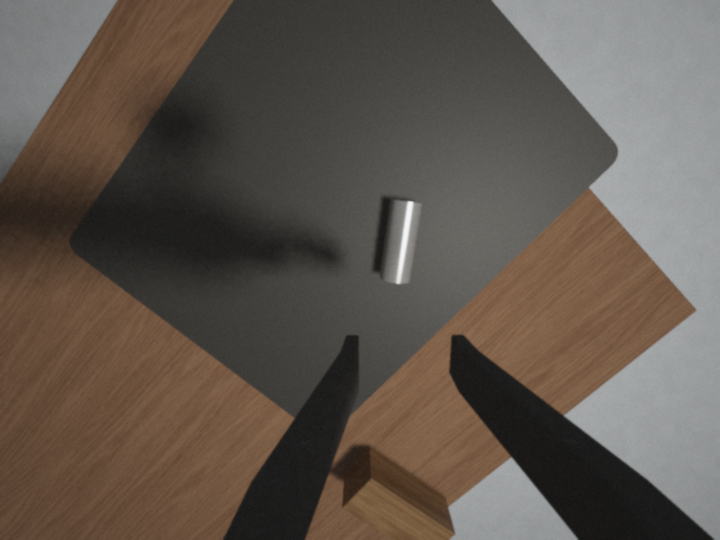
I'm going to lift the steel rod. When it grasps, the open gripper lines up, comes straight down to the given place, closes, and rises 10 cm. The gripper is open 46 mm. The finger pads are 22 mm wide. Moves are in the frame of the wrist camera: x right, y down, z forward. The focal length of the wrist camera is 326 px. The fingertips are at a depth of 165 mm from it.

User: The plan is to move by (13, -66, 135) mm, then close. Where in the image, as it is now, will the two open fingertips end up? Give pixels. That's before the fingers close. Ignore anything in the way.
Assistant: (373, 245) and (423, 244)

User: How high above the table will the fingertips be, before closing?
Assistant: 14 mm

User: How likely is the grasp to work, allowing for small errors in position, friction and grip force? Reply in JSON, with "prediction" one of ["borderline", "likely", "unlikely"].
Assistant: {"prediction": "likely"}
